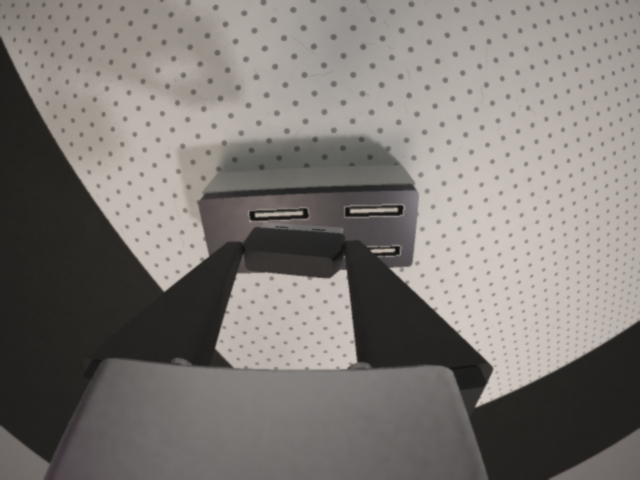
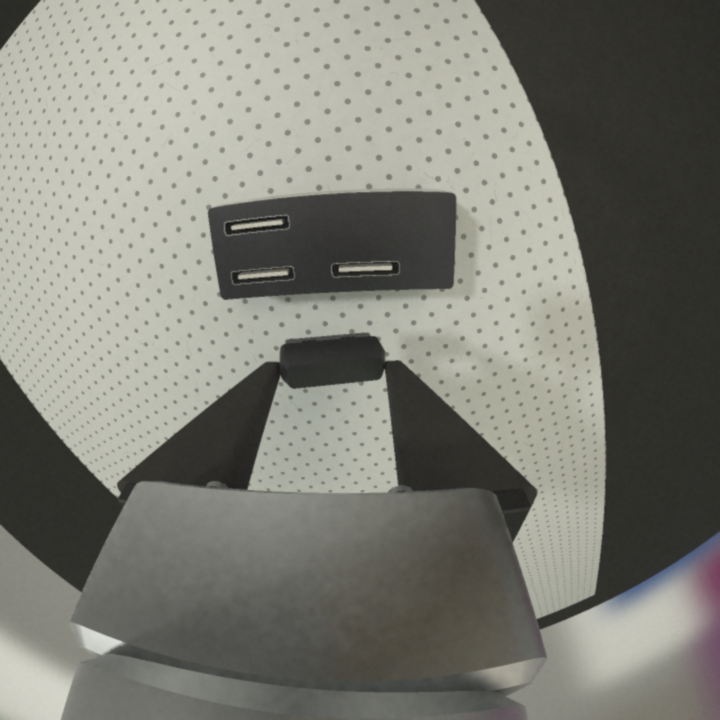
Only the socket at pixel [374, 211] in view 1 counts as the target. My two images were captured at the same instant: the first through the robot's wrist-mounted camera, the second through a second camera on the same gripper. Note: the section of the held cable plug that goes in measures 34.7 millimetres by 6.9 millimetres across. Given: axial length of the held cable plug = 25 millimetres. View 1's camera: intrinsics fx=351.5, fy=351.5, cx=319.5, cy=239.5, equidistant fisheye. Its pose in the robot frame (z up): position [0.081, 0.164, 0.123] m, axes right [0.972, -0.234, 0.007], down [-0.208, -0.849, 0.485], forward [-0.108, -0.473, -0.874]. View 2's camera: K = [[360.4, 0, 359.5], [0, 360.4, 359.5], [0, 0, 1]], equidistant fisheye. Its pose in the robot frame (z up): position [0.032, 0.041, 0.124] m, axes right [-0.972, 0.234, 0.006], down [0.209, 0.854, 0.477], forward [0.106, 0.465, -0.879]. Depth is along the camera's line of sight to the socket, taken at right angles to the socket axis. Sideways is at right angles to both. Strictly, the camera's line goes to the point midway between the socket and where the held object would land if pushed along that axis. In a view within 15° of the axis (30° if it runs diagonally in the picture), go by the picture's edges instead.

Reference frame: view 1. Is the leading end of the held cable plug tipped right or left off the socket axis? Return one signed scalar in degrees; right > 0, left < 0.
10
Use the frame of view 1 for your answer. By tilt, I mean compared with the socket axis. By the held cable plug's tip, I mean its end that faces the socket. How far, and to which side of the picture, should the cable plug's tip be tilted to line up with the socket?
10° to the left
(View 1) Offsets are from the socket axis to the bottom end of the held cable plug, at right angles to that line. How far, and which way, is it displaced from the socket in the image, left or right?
36.1 mm left
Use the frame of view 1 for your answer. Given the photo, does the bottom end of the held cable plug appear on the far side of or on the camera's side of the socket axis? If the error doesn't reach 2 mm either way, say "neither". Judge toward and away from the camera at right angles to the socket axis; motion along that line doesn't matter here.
camera's side
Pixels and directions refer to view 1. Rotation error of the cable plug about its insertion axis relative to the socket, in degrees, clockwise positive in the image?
+2
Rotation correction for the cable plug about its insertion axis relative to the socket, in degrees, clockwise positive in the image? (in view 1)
-2
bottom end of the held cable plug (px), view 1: (302, 231)
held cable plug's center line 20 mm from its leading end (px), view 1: (290, 257)
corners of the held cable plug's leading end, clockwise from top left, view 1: (262, 221), (343, 227), (343, 242), (263, 235)
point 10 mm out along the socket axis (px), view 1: (376, 218)
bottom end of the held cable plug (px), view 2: (327, 343)
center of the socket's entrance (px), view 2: (262, 275)
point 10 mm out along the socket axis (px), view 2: (257, 280)
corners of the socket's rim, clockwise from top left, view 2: (231, 272), (293, 266), (294, 279), (233, 284)
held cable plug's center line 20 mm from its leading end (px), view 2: (333, 366)
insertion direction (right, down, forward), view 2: [-0.01, -0.48, 0.88]
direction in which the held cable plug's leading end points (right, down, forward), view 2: [-0.19, -0.46, 0.87]
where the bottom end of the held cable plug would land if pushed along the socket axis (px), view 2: (335, 299)
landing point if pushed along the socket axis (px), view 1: (306, 186)
